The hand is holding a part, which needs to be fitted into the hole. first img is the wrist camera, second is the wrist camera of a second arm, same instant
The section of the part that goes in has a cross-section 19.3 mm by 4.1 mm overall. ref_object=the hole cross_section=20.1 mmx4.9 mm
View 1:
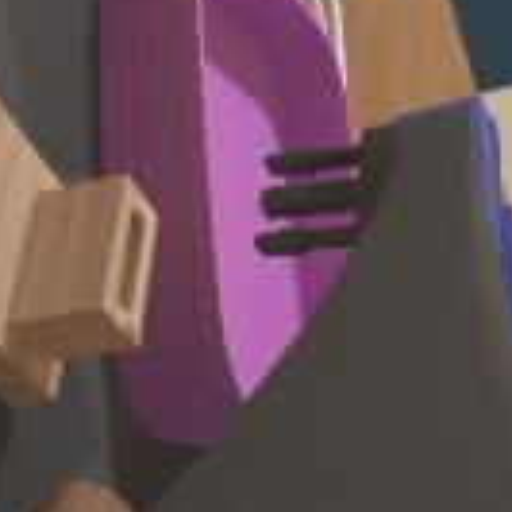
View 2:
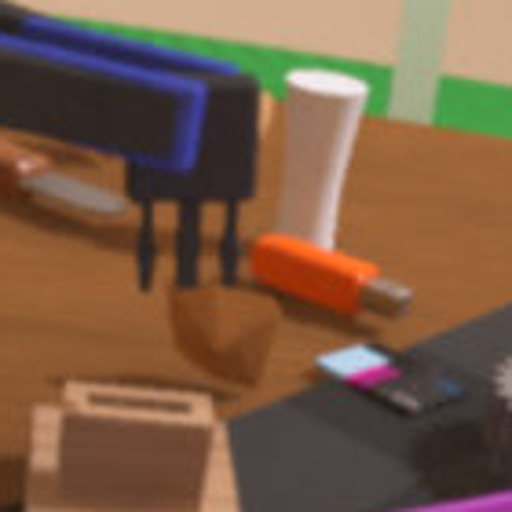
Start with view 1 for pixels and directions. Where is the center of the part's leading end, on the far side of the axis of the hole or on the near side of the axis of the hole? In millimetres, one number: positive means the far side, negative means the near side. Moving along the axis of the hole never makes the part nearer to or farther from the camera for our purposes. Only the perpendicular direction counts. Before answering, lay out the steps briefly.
View 1: tip at [263, 204], hole at [131, 259]
View 2: tip at [186, 286], hole at [138, 403]
Let g be the gap along the axis, d the offset away from view 1's camera, and s the offset downward in view 1
s ≈ -4.7 mm
In view 1 it looks 23.4 mm out along the axis: 0.89 g + 0.45 d + 0.01 s = 23.4
In view 2 it looks 22.4 mm out along the axis: 0.89 g - 0.31 d - 0.32 s = 22.4
Solving: g = 24.6 mm, d = 3.4 mm
Answer: 3.4

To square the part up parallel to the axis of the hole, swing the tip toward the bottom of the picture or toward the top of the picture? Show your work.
Tip at [263, 204]
30 mm back along its center line: [438, 185]
If it were straight, that would be at [436, 169]
The difference has a component of 16.3 px toward the bottom of the picture
At about 6.27 px/mm, that's 16.3 / 6.27 = 2.6 mm
Its rear end leans asin(2.6 / 30) = 5° that way, so its tip points toward the top of the picture
Answer: down

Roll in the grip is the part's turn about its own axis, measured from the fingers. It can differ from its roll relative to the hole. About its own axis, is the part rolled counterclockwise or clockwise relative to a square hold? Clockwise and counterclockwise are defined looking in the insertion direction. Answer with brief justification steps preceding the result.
Across its tip, its midline runs from [258, 250] to [269, 161]
Square in the fingers, that would run from [249, 232] to [276, 178]
So it's rolled about 27° counterclockwise
Answer: counterclockwise

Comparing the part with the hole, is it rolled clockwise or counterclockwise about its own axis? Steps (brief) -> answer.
Across its tip, its midline runs from [258, 250] to [269, 161]
Matched to the hole, that would run from [256, 247] to [271, 164]
So it's rolled about 6° counterclockwise
Answer: counterclockwise

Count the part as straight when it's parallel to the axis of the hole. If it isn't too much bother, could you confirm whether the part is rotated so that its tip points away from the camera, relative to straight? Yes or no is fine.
Yes

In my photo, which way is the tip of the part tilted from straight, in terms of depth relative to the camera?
Away from the camera
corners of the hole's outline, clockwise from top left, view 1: [133, 204], [145, 221], [131, 316], [117, 300]
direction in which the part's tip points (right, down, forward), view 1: [-0.98, 0.12, 0.17]
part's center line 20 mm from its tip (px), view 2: [190, 183]
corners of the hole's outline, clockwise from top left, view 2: [85, 393], [190, 402], [192, 414], [85, 404]
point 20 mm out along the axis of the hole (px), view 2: [152, 307]
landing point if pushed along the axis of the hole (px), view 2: [169, 405]
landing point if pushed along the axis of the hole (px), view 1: [135, 230]

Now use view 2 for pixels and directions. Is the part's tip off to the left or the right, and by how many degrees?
The right, 5°

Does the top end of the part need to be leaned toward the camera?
No

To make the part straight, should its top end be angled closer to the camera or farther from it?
It should be angled farther from the camera.
